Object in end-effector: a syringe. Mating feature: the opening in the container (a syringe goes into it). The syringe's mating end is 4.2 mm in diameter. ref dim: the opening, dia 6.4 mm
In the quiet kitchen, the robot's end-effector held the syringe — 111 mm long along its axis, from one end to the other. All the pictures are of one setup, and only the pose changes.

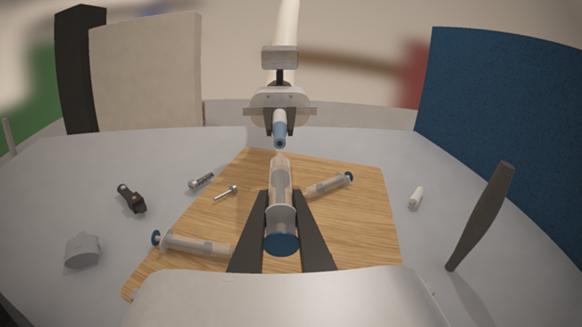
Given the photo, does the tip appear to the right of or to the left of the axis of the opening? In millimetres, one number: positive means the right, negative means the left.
0
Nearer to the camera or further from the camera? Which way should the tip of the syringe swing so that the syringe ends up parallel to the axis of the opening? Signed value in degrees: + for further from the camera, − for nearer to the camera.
0
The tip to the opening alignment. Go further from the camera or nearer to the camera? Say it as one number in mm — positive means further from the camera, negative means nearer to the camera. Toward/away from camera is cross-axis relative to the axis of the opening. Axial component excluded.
0
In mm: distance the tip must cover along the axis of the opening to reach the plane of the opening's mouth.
Hard to tell from this far: about 7 to 31 mm. A closer look would settle it.

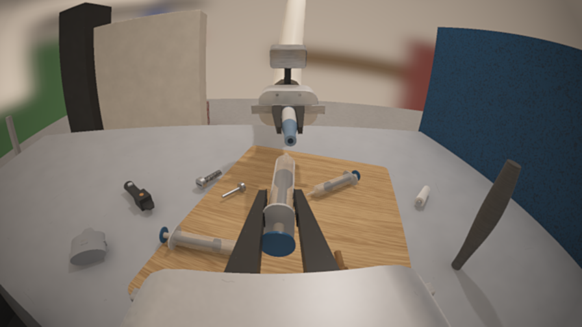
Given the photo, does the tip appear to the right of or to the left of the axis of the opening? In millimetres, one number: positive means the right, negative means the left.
-5
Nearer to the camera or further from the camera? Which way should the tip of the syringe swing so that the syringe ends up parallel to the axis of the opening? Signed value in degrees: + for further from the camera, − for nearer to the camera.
0
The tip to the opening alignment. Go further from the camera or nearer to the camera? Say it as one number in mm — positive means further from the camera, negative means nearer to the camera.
-2
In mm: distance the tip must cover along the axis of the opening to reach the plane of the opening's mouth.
Hard to tell from this far: about 9 to 34 mm. A closer look would settle it.

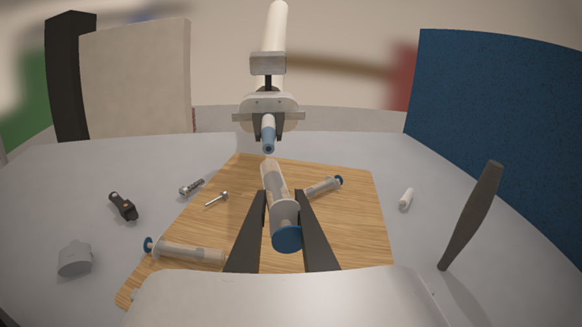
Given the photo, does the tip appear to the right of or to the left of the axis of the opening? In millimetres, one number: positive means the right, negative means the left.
-1
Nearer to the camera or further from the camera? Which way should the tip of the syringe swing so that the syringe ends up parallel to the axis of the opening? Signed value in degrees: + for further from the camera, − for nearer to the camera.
-3
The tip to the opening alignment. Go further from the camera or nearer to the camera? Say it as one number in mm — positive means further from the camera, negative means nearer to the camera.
0
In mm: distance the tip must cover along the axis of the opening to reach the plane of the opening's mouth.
Hard to tell from this far: about 7 to 32 mm. A closer look would settle it.

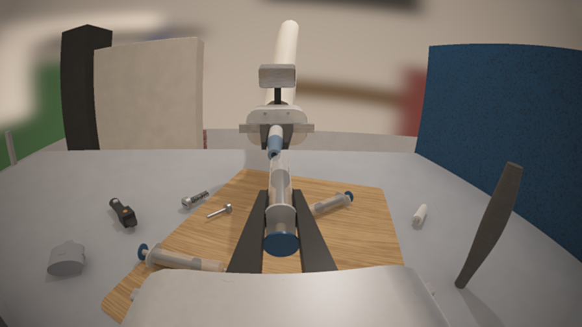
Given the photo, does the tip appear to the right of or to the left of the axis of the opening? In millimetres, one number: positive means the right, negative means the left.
6
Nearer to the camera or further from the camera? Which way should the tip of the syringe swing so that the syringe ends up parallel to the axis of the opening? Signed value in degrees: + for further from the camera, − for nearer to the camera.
8
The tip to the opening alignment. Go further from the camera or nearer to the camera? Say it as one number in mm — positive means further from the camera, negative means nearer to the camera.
5
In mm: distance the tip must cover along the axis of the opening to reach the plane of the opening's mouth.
Hard to tell from this far: about 0 to 18 mm. A closer look would settle it.
